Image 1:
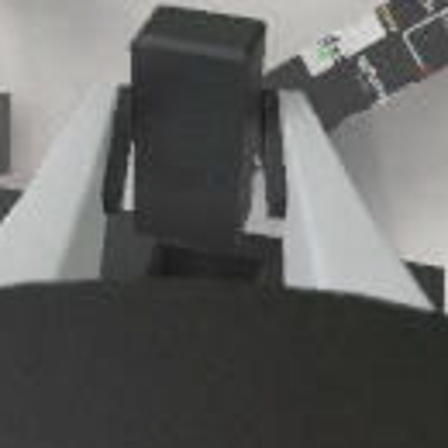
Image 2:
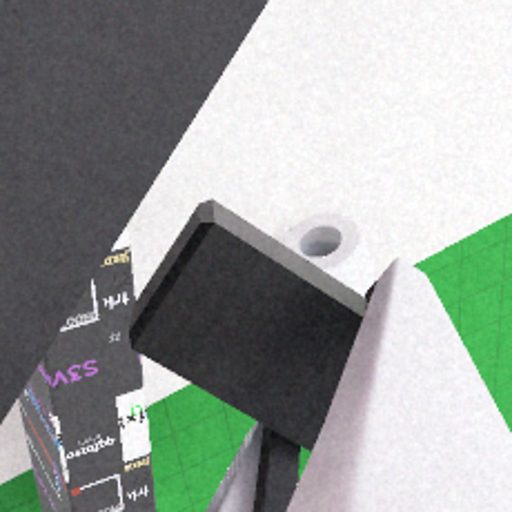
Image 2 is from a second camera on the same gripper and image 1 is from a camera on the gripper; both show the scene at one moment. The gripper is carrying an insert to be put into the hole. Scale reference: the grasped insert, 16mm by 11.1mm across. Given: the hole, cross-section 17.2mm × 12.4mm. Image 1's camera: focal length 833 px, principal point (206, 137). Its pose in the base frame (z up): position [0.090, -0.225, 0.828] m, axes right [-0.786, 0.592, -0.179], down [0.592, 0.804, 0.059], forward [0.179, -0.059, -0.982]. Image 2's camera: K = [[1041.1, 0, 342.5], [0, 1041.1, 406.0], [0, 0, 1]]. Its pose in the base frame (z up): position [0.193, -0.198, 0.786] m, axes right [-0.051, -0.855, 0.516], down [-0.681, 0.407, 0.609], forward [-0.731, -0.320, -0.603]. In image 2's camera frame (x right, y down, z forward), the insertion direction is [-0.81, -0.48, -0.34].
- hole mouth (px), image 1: (201, 275)
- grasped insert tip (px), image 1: (193, 225)
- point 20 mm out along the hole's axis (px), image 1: (206, 175)
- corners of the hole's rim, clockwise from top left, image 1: (160, 240), (261, 259), (247, 313), (138, 291)
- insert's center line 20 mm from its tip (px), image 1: (197, 120)
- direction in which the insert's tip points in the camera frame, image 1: [-0.04, 0.82, 0.58]
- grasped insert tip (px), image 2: (164, 266)
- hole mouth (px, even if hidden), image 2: (87, 251)
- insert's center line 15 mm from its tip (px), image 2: (281, 337)
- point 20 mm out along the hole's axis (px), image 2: (250, 349)
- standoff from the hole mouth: 7.7 mm
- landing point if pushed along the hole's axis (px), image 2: (100, 227)
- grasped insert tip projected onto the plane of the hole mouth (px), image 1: (192, 261)

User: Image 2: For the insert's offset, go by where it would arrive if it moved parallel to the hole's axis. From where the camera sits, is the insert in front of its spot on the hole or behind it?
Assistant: behind

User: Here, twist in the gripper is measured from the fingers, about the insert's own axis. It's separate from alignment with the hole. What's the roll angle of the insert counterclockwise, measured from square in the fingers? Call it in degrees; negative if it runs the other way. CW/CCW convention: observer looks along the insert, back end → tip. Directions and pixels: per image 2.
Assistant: -14

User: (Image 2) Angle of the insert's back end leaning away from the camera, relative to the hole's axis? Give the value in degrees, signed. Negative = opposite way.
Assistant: -1

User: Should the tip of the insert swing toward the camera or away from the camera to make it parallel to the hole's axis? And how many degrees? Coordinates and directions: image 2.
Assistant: 1 degree toward

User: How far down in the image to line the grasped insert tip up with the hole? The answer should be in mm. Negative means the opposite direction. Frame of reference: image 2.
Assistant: 2.9

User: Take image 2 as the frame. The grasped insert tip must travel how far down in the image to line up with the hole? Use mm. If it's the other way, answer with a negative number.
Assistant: 2.9
